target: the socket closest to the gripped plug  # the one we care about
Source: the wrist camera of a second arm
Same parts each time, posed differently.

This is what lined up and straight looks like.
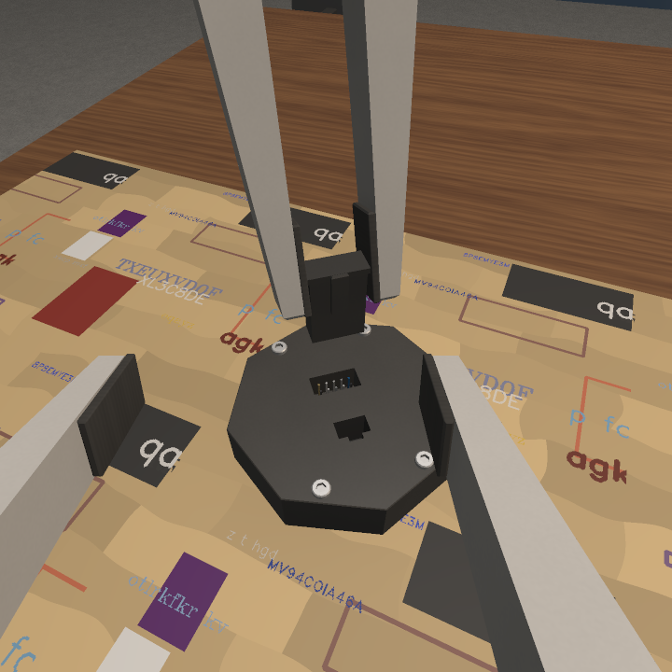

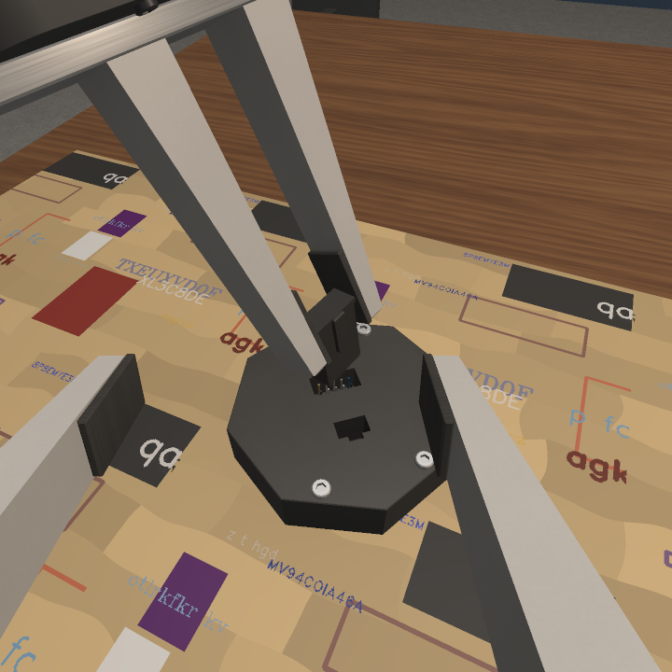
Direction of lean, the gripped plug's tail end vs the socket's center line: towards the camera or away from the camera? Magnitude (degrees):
Away, 1 deg
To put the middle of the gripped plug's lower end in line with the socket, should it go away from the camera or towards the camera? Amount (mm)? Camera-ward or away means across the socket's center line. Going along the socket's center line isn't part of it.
Away, 1.6 mm
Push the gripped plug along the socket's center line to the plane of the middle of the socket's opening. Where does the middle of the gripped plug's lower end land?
[336, 385]
